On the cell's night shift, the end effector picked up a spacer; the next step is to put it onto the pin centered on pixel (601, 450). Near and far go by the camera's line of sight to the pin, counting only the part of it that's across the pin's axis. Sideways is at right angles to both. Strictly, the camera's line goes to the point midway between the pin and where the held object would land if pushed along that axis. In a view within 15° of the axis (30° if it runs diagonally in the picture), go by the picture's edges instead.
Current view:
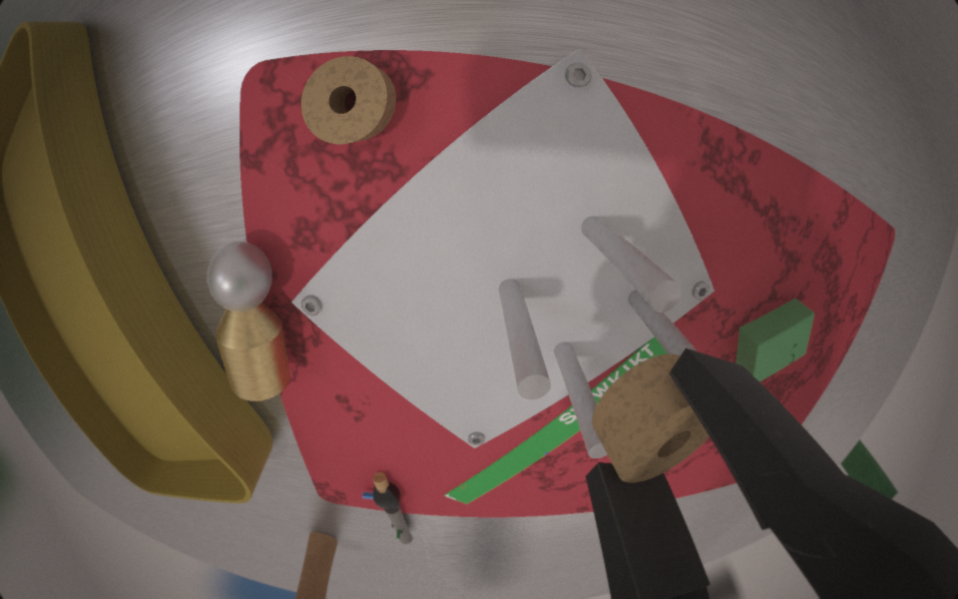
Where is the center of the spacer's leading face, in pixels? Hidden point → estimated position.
(642, 398)
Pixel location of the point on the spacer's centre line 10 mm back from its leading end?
(669, 437)
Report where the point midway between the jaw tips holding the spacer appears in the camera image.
(664, 426)
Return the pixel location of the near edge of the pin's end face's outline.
(597, 444)
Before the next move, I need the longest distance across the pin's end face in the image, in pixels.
26 px
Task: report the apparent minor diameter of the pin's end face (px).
14 px
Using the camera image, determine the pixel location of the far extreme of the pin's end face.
(604, 456)
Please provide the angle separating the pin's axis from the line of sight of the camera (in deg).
57°
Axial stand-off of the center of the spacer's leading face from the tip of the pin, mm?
6.3 mm
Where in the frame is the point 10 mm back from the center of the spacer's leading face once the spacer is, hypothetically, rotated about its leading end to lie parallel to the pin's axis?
(662, 437)
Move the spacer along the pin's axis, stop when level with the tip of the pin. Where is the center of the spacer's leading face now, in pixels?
(630, 377)
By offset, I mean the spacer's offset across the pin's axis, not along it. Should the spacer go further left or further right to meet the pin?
left
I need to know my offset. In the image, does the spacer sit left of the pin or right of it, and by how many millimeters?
Right of it, 12.5 mm
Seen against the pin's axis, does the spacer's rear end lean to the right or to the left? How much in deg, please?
Right, 7°
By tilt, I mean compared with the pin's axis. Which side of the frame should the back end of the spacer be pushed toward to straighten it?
Left
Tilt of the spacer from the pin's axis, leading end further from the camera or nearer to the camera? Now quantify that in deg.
Nearer, 7°
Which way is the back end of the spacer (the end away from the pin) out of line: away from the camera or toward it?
Away from the camera
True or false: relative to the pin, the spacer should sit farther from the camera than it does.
True
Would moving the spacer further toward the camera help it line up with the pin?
No
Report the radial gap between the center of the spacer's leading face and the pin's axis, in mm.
23.7 mm
